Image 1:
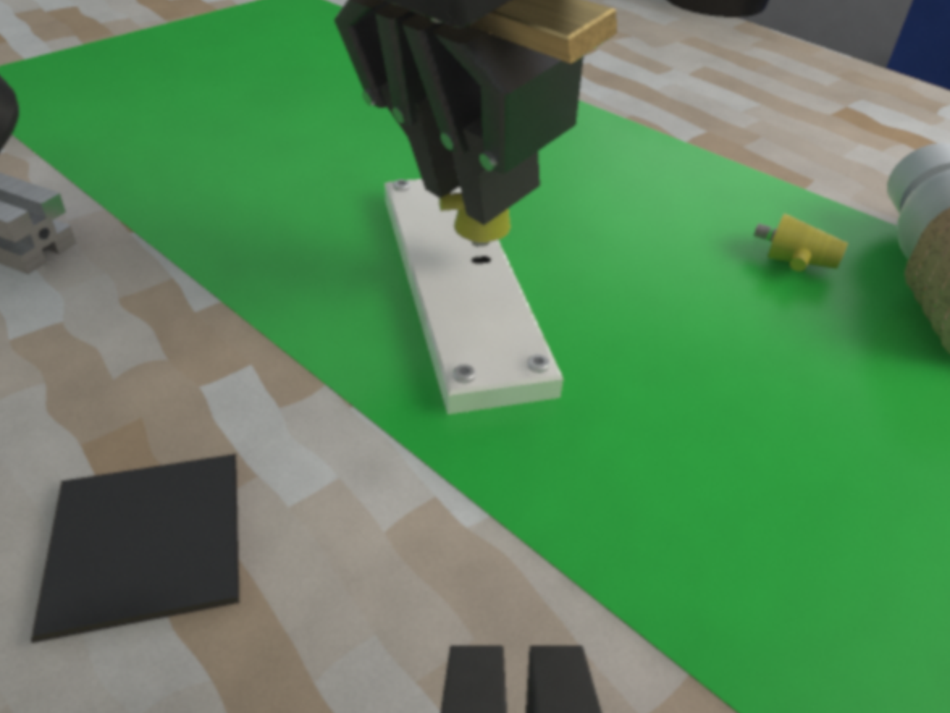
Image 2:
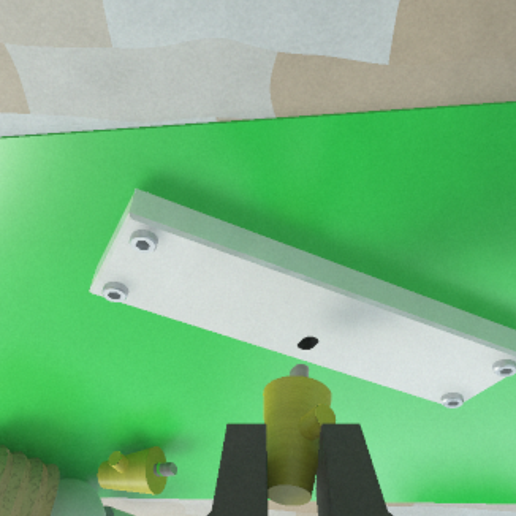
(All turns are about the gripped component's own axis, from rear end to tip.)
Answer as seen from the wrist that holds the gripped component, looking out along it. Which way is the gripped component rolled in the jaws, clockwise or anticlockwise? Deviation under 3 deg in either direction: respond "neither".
Clockwise
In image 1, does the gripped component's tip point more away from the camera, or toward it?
Away
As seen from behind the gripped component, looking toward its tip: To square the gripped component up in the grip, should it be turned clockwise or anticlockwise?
Anticlockwise
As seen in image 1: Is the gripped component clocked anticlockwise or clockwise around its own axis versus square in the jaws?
Clockwise
